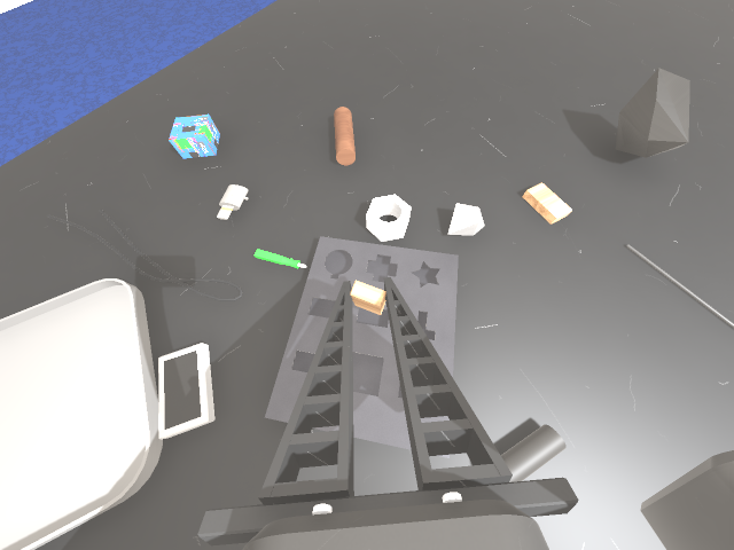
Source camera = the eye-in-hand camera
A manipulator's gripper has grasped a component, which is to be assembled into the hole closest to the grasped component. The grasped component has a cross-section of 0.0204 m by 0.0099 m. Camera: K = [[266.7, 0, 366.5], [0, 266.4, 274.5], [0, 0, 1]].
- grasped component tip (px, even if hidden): (370, 304)
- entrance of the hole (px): (373, 316)
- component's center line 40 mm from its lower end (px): (368, 293)
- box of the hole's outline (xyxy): [356, 304, 390, 327]
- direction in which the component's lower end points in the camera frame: [0.05, 0.28, 0.96]
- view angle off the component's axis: 10°
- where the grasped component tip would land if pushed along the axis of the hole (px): (371, 312)
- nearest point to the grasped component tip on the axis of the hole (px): (372, 308)
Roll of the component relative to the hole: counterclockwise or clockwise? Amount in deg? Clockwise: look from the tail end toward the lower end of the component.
clockwise, 12°
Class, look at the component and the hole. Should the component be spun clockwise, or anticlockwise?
anticlockwise
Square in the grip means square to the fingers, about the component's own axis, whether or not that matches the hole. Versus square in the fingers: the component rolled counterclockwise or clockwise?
clockwise
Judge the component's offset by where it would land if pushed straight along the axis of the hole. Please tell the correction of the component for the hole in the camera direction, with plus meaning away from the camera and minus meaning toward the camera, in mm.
-3.3 mm
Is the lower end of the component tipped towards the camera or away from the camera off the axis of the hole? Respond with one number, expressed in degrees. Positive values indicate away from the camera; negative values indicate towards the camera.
9
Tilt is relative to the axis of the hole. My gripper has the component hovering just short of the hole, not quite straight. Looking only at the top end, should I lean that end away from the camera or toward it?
Away from the camera.
